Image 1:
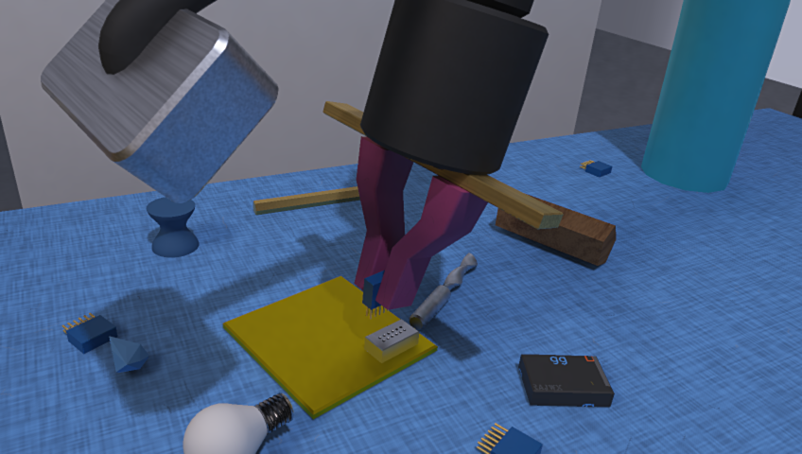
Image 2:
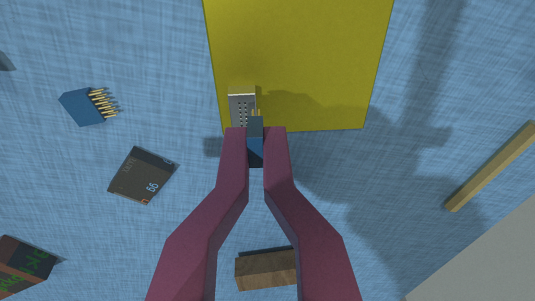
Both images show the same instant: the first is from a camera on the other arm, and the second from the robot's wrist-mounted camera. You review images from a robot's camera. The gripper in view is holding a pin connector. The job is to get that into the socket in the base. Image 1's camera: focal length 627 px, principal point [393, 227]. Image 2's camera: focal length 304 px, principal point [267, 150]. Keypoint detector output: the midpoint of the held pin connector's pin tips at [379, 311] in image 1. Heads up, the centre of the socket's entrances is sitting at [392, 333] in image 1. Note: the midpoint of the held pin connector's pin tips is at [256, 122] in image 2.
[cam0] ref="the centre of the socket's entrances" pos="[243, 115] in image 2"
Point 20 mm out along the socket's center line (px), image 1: [395, 297]
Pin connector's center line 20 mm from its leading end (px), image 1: [383, 275]
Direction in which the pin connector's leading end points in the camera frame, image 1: [-0.09, 0.86, 0.50]
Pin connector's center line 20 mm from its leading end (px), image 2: [255, 153]
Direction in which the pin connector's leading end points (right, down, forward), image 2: [0.00, -0.68, 0.74]
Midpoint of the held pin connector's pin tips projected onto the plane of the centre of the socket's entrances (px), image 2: [256, 108]
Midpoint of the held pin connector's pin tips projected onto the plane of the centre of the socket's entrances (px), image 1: [378, 329]
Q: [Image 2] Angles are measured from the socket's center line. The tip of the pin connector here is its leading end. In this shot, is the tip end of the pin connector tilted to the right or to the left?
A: It's tilted to the right.
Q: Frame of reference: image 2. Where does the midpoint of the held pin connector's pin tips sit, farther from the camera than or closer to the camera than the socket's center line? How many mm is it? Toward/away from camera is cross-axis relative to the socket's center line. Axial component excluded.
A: Closer, 4 mm
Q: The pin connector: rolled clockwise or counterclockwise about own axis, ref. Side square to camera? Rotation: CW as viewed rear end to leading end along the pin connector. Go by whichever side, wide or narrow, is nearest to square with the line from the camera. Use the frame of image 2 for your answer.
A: Counterclockwise
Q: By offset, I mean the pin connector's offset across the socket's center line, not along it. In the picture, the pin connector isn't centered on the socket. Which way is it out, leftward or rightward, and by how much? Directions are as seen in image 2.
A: Rightward, 6 mm
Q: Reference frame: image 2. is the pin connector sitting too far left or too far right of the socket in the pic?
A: too far right
